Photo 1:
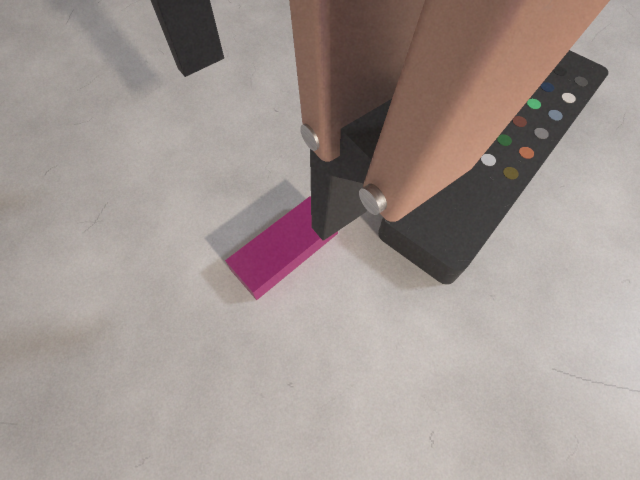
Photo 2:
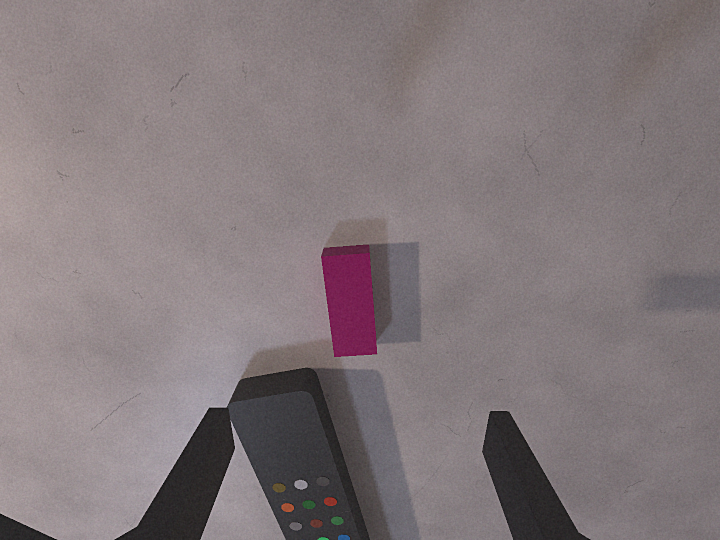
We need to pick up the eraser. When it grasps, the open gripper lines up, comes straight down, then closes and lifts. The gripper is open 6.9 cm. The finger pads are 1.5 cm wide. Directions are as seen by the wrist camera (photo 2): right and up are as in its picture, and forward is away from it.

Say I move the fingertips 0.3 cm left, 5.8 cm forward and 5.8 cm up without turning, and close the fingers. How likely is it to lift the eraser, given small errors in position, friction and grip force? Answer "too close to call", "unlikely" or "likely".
too close to call

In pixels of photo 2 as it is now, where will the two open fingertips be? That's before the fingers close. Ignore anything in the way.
(270, 236) and (431, 238)

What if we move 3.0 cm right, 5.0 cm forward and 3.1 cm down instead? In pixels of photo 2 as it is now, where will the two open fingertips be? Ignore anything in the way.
(348, 451) and (517, 453)

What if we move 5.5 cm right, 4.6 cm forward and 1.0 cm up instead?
(411, 353) and (585, 355)

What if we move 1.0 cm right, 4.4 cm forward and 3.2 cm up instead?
(296, 297) and (472, 300)
